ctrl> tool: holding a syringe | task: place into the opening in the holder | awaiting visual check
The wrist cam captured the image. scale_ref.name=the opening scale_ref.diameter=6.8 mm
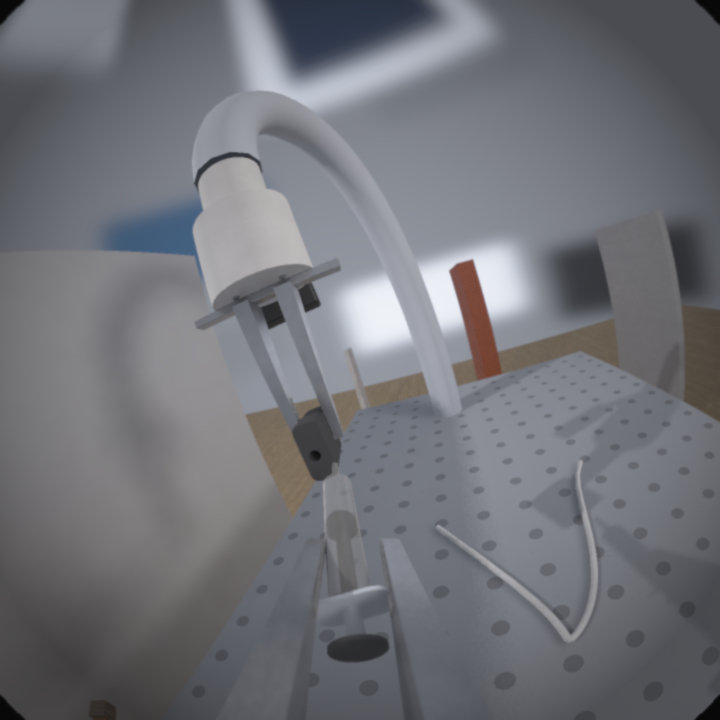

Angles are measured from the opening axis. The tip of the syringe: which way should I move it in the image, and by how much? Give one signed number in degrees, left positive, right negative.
-8°
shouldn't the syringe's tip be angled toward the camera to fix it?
no
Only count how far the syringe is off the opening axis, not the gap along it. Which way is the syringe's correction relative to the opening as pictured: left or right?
Left
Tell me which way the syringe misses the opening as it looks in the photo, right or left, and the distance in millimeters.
Right, 11.9 millimeters
